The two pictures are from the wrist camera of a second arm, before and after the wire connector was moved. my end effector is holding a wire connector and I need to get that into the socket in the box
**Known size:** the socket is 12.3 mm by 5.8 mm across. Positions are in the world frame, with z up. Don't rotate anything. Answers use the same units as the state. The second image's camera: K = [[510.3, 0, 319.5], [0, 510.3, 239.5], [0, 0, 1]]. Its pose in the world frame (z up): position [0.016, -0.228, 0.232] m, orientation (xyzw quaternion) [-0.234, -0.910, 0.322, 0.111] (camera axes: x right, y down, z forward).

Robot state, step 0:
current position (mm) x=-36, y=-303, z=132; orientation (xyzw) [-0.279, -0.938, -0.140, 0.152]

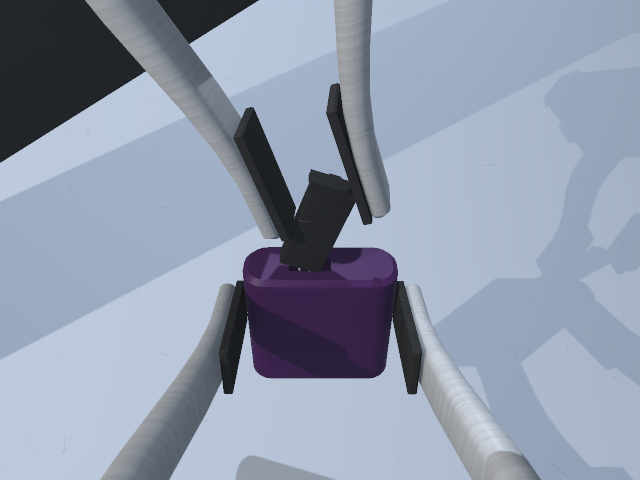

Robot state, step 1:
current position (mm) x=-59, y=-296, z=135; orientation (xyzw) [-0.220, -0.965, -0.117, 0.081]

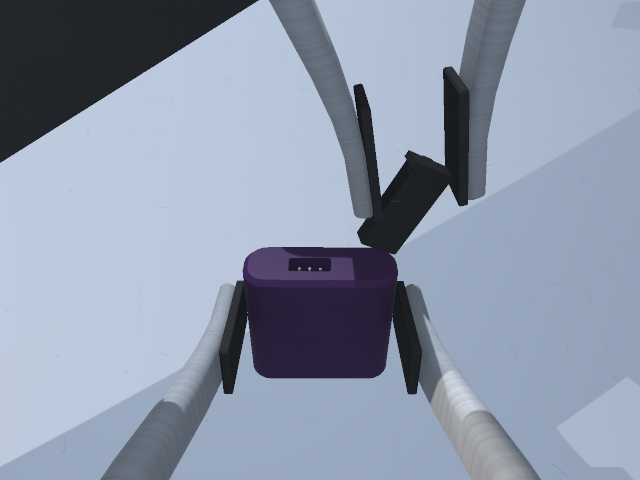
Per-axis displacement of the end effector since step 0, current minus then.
x=-23, y=7, z=3

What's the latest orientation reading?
[-0.220, -0.965, -0.117, 0.081]
